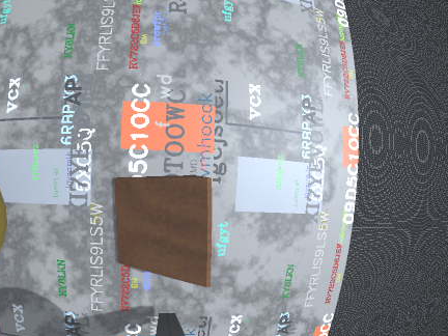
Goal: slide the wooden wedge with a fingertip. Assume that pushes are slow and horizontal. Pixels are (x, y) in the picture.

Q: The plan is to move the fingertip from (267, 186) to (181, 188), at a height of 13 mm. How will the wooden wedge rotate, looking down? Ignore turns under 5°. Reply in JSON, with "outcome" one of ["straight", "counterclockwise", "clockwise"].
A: {"outcome": "counterclockwise"}
